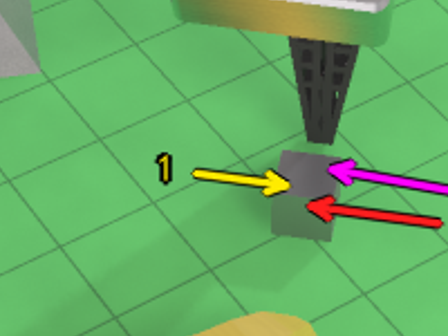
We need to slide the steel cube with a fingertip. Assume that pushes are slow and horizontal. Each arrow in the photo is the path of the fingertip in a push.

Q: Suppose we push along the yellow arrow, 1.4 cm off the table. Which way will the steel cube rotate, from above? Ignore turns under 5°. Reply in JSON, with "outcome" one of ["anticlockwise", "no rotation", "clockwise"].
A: {"outcome": "no rotation"}
